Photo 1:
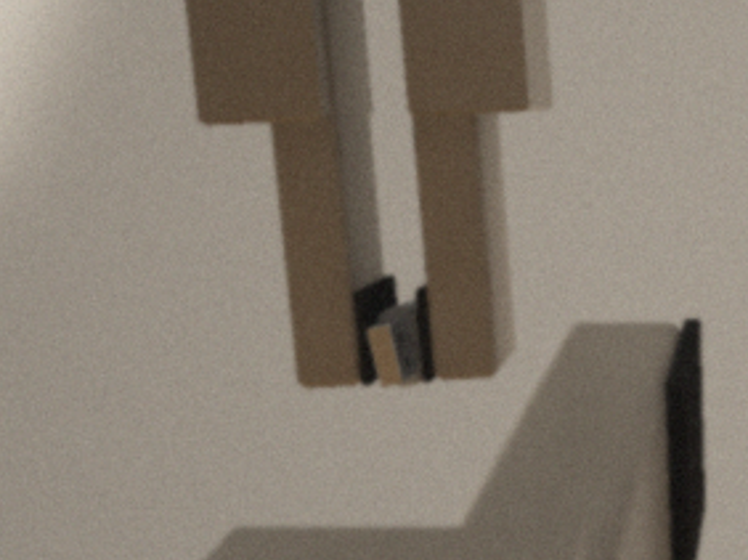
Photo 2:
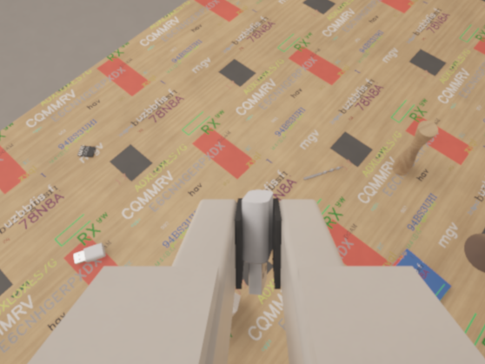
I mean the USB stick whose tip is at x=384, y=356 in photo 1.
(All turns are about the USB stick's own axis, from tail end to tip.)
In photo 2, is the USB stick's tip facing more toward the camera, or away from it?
Away

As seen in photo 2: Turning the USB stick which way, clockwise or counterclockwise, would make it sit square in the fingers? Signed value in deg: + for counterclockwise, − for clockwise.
10

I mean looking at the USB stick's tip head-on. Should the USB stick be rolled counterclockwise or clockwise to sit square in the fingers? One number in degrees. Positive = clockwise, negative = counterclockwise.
10
